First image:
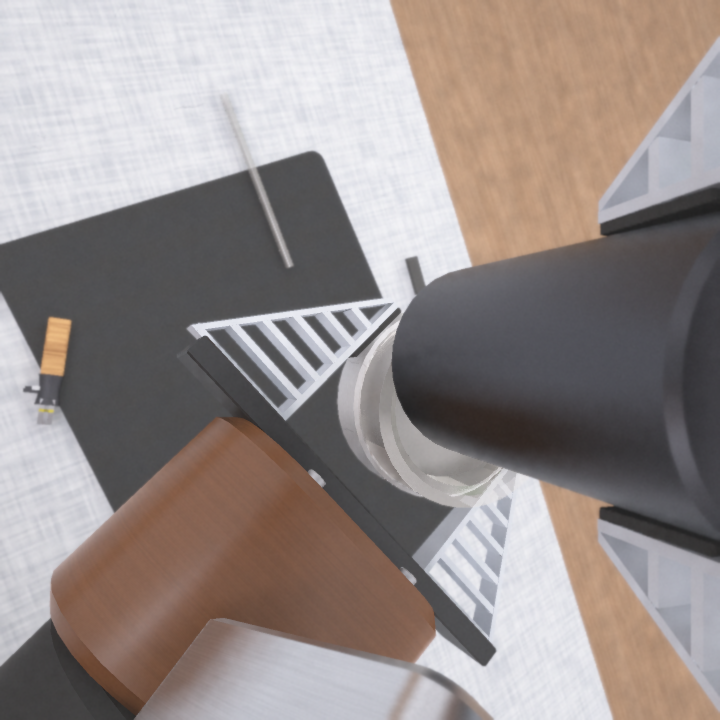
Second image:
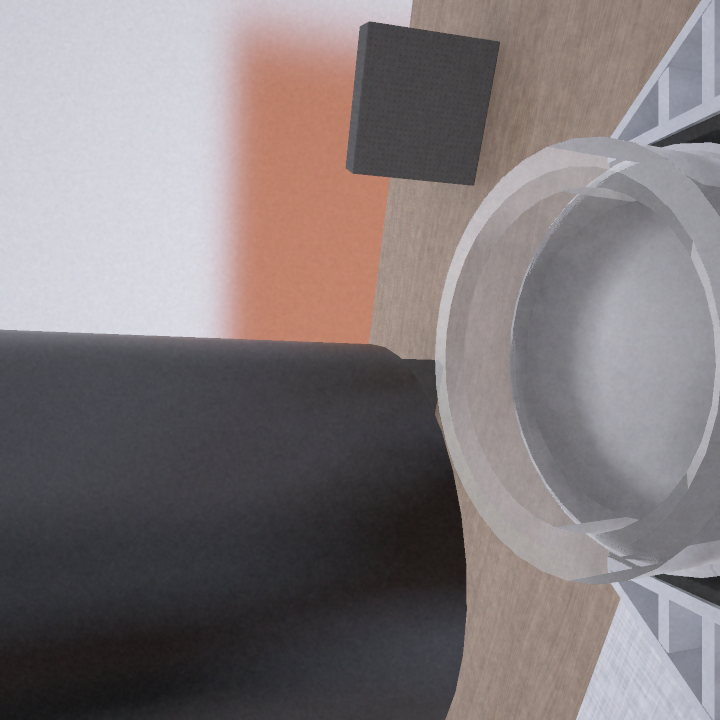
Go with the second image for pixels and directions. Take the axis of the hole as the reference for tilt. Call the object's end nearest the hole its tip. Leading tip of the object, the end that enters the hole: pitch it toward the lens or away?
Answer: Away

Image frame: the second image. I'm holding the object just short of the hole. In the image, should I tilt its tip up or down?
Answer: Up

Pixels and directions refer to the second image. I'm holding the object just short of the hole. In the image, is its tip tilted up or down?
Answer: Down

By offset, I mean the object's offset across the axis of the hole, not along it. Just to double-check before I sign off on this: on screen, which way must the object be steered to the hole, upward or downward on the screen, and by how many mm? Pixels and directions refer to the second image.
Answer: Upward, 17 mm

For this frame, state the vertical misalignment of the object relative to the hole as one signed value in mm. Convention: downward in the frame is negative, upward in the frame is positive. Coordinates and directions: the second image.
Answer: -17 mm
